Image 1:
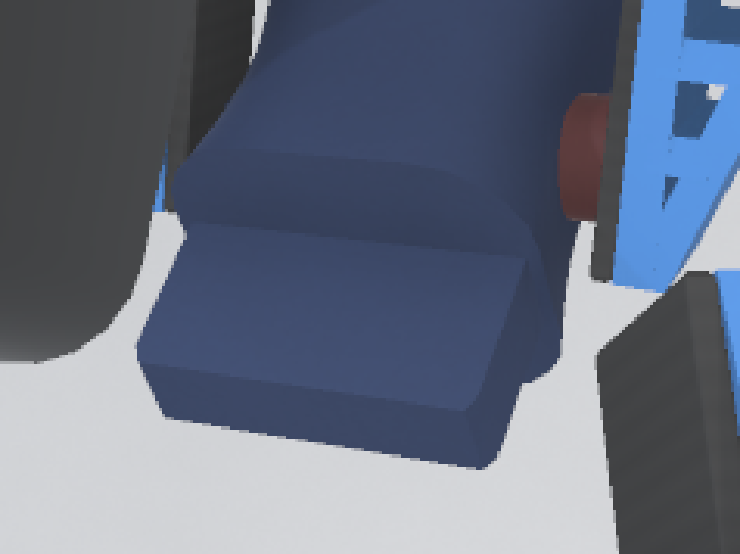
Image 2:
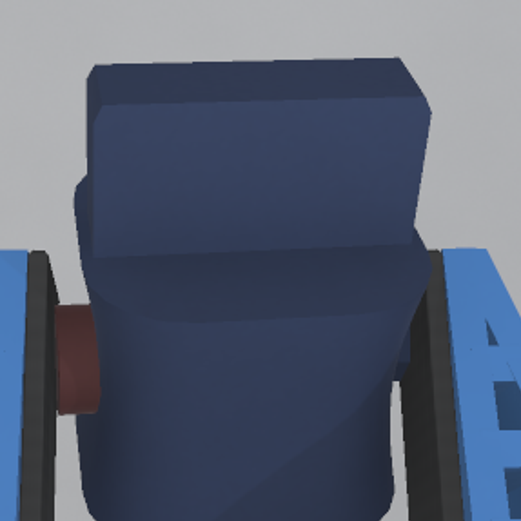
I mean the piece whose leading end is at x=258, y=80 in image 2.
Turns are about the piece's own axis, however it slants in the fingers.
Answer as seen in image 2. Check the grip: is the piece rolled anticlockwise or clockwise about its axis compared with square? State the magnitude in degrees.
7° anticlockwise

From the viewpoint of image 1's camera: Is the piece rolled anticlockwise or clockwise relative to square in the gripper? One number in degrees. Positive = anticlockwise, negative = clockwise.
7

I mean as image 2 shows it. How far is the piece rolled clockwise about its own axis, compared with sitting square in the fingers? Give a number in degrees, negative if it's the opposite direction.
-7
